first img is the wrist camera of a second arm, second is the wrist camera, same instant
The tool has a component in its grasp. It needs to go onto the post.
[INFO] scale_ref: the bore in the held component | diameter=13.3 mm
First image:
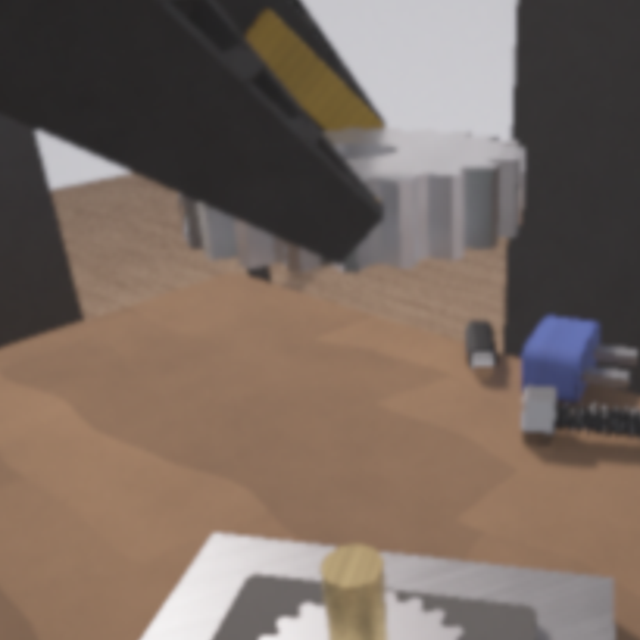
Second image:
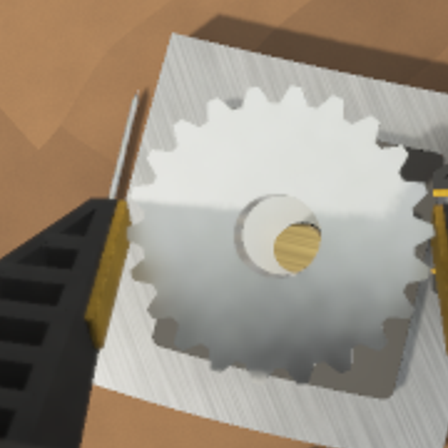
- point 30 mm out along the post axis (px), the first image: (340, 425)
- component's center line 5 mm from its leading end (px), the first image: (352, 188)
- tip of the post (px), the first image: (352, 565)
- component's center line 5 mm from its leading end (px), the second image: (280, 235)
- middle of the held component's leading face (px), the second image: (283, 235)
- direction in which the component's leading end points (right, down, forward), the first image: [0.02, 0.88, 0.48]
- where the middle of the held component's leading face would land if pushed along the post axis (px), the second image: (298, 231)

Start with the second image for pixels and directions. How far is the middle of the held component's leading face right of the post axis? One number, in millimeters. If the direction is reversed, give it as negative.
0.0

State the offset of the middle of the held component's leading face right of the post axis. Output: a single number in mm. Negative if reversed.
0.0
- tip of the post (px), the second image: (298, 249)
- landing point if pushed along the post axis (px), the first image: (375, 564)

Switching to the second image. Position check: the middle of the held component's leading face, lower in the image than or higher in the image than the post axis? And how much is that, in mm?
4.4 mm higher
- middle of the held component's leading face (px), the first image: (354, 224)

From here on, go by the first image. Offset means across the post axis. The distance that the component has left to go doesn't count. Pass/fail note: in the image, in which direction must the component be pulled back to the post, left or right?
Left

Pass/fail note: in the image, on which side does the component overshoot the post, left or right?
Right
